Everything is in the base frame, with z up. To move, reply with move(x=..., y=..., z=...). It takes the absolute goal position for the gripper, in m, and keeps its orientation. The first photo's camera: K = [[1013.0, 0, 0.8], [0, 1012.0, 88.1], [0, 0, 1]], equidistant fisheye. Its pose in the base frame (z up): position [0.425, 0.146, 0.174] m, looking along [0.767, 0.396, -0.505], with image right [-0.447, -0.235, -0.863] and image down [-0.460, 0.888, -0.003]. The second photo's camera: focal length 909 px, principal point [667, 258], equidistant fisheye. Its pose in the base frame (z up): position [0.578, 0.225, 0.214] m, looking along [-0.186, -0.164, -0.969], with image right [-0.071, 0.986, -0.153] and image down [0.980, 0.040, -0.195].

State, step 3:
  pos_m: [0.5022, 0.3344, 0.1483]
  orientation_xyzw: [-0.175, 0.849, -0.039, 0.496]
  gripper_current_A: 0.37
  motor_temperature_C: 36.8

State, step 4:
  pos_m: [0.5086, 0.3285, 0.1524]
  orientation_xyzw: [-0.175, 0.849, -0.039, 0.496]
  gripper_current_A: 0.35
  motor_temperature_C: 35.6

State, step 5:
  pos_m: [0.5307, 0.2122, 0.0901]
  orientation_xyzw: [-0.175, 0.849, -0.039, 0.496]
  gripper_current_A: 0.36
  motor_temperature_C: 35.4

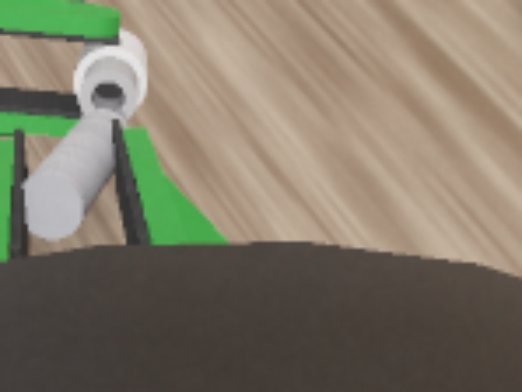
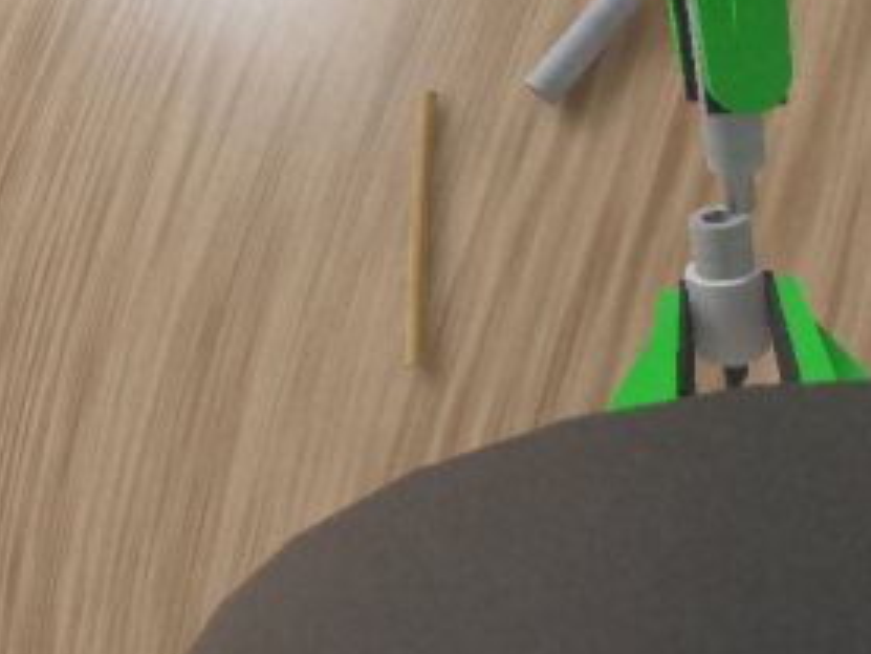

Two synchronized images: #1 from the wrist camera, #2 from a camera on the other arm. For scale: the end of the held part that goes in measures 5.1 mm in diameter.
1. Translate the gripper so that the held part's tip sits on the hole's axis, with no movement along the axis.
move(x=0.5322, y=0.2087, z=0.0916)
